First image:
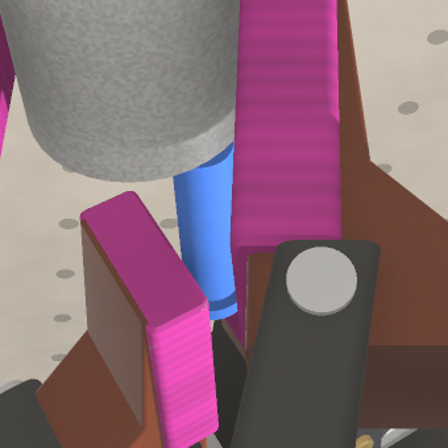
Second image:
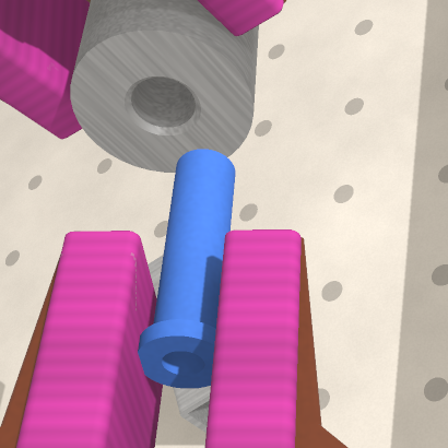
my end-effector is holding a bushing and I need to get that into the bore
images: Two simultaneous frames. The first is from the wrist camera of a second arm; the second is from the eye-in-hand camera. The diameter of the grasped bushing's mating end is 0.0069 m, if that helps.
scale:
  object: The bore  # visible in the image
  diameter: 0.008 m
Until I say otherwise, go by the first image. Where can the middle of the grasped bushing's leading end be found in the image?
(201, 143)
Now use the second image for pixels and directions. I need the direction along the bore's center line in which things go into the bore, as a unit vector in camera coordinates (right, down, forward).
[-0.01, -0.80, 0.59]
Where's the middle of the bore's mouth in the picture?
(162, 106)
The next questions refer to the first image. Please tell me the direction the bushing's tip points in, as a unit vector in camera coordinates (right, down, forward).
[0.01, -0.72, -0.69]
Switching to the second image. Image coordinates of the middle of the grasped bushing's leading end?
(205, 171)
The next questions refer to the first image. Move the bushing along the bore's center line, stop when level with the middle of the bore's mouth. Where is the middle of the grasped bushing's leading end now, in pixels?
(194, 70)
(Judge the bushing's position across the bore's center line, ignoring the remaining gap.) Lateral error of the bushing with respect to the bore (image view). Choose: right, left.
Right
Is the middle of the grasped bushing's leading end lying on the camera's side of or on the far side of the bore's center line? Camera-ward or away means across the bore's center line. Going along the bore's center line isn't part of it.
Far side
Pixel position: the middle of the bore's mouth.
(141, 94)
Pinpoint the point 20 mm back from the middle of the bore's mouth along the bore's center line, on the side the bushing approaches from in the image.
(159, 217)
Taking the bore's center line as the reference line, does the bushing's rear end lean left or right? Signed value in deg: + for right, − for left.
-1
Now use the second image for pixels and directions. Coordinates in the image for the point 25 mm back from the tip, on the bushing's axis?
(185, 345)
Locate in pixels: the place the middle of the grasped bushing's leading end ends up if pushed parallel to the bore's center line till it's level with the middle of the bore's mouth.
(212, 107)
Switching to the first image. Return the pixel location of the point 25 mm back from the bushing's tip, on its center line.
(211, 277)
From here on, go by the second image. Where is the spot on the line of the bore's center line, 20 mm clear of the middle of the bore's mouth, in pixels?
(145, 226)
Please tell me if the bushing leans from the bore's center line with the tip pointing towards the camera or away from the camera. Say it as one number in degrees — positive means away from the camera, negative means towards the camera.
0
